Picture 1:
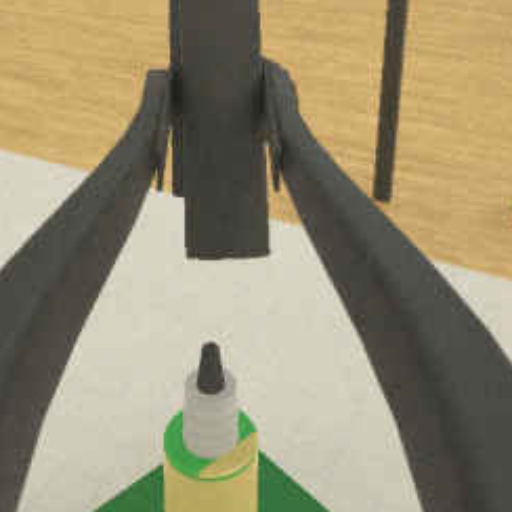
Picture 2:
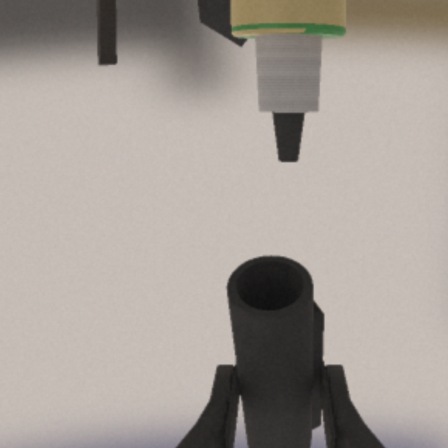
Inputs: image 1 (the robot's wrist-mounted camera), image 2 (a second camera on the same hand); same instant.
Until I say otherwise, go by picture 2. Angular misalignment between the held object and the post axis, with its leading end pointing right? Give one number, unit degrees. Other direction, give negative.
-2
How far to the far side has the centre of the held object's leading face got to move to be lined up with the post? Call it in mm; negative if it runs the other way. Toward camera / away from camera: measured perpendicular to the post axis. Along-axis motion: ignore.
+1.6
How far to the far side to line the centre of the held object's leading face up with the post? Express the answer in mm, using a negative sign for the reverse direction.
+1.6
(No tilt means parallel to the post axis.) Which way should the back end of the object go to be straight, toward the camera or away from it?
Toward the camera, by 31°.
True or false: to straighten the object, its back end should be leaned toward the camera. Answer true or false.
true
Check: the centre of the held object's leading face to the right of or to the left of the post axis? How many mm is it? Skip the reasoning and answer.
Left, 3.1 mm
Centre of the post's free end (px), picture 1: (210, 348)
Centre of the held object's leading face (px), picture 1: (228, 256)
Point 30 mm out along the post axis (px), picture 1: (210, 206)
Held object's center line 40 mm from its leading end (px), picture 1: (220, 32)
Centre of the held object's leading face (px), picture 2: (269, 284)
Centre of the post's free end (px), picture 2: (288, 161)
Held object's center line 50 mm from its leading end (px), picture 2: (279, 434)
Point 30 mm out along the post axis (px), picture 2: (287, 332)
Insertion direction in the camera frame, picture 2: [0.00, -0.93, -0.36]
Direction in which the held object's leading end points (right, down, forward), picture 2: [-0.03, -0.61, -0.79]
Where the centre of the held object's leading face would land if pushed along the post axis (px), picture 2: (269, 162)
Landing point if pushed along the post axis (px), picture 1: (227, 354)
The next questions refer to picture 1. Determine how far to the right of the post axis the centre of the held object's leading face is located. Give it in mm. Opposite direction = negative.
+3.1
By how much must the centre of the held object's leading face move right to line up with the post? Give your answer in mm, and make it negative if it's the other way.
-3.1
